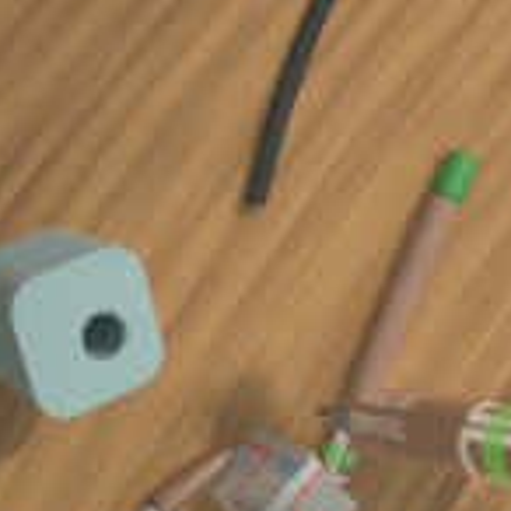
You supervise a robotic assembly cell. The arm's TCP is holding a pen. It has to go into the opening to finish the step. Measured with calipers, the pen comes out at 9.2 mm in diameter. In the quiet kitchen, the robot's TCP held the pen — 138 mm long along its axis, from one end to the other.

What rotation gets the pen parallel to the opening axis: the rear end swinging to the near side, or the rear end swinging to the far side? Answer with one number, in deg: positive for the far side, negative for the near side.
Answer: 4

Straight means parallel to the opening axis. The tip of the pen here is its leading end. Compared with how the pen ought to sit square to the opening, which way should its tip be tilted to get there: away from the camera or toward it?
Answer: Toward it

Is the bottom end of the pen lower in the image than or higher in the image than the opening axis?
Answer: higher

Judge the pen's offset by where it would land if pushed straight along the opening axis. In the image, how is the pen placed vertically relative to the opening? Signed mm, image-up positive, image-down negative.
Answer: +4 mm

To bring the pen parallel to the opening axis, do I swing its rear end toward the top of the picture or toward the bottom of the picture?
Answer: down

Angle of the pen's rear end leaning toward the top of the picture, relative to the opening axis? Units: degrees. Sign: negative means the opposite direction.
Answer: 7
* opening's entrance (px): [104, 337]
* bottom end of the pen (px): [319, 411]
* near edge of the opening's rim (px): [85, 328]
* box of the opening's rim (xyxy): [82, 313, 125, 360]
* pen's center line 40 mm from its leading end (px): [477, 438]
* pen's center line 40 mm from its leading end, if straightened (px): [480, 480]
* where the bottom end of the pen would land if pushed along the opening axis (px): [119, 322]
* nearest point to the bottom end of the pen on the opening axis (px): [300, 431]
